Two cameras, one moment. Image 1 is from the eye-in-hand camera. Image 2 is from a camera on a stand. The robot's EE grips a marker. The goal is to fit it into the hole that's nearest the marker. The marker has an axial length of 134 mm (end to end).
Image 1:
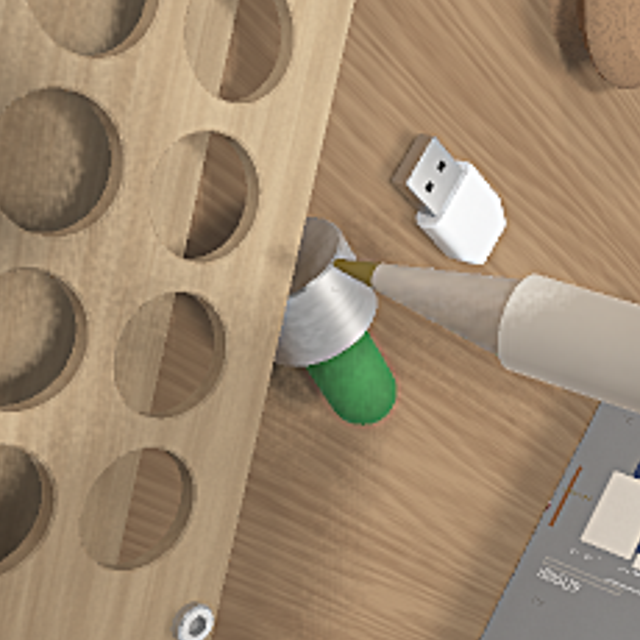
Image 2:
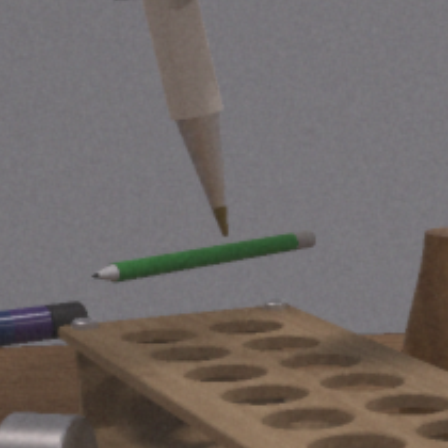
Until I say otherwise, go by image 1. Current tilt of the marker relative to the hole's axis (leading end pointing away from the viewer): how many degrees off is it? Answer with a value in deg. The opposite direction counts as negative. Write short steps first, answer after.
Leading end at (335, 262)
30 mm back along its center line: (537, 326)
If it were straight, that would be at (514, 314)
The difference has a component of 29.0 px away from the viewer
At about 5.14 px/mm, that's 29.0 / 5.14 = 5.6 mm
Its rear end leans asin(5.6 / 30) = 11° that way, so its leading end points toward the viewer
So: -11

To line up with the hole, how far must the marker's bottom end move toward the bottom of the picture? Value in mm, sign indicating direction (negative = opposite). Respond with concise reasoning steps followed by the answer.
Leading end at (335, 262), hole at (208, 198)
Gap along the axis ≈ 30.8 mm
Pushed straight in, it lands at (187, 220)
Its miss has a component of 26.6 px toward the bottom of the picture
Scale that way ≈ 7.01 px/mm
Offset = 26.6 / 7.01 = 3.8 mm
So: -3.8

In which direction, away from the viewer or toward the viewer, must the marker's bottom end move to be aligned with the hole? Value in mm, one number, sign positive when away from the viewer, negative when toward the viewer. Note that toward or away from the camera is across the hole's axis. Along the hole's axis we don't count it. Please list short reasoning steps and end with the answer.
Image 1: leading end at (335, 262), hole at (208, 198)
Image 2: leading end at (225, 236), hole at (225, 372)
Let g be the gap along the axis, d the offset away from image 1's camera, and s the offset downward in image 1
s ≈ 3.8 mm
In image 1 it looks 16.9 mm out along the axis: 0.62 g + 0.79 d - 0.01 s = 16.9
In image 2 it looks 31.0 mm out along the axis: 0.97 g - 0.07 d + 0.22 s = 31.0
Solving: g = 30.9 mm, d = -2.8 mm
So: 2.8

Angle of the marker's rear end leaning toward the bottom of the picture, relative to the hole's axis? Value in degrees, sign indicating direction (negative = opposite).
1
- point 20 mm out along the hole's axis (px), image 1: (301, 223)
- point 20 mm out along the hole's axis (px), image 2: (222, 286)
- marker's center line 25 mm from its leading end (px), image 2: (200, 128)
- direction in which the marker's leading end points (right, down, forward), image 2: [0.18, 0.94, 0.30]
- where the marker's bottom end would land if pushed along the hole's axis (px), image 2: (231, 367)
